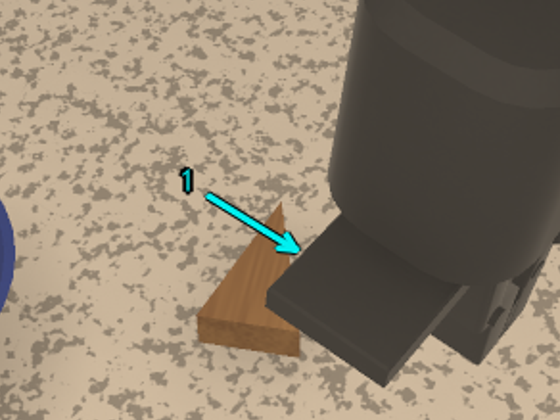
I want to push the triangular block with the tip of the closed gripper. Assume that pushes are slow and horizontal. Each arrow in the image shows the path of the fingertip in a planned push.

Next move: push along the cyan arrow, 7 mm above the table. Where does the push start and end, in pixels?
From (208, 196) to (295, 249)

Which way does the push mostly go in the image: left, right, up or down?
right

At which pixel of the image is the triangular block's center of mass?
(260, 294)

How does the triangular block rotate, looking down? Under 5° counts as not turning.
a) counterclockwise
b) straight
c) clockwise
c
